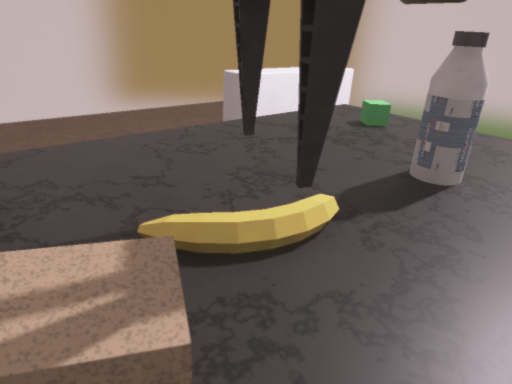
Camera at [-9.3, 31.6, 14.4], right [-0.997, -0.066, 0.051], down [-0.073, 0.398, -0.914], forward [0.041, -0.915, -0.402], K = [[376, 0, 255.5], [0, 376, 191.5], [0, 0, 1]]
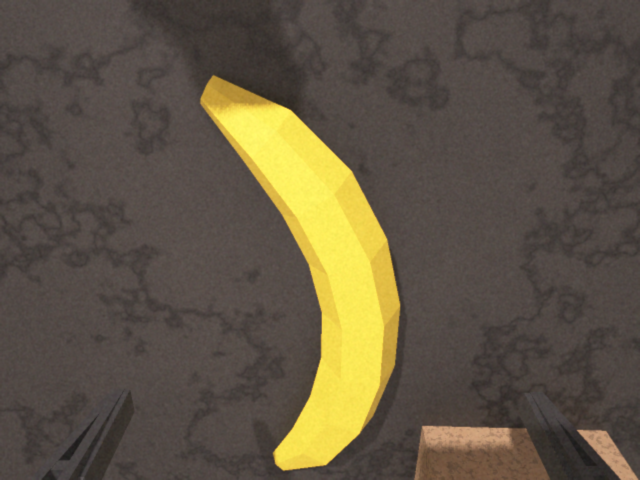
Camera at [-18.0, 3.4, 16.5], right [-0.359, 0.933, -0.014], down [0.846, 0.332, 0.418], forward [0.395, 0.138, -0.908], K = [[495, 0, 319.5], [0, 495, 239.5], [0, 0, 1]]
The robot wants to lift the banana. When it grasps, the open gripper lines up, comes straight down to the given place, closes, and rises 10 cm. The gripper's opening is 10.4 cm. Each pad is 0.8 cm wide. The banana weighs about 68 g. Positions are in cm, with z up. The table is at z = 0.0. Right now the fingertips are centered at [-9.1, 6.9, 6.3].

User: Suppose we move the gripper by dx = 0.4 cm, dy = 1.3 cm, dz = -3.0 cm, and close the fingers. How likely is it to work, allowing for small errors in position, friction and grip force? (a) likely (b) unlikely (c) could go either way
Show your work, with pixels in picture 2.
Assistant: Open fingertips: [203, 354] and [518, 356]
Their height above the table: 3.3 cm
Way in: clear.
Between the pads: nothing. They close 0.8 cm short of it.
Answer: b

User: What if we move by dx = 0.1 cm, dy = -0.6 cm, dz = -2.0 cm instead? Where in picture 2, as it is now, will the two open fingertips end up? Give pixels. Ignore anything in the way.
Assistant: [135, 349] and [476, 351]

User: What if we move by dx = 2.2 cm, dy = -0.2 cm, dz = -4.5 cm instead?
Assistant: [158, 353] and [441, 355]

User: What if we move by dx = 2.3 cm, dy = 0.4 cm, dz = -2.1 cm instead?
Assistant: [153, 408] and [472, 411]

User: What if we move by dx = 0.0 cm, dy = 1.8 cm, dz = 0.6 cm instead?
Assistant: [194, 435] and [591, 439]

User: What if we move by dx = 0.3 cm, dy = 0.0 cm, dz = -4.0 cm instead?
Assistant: [172, 324] and [474, 326]

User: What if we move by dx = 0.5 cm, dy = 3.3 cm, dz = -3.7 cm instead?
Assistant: [260, 363] and [559, 365]
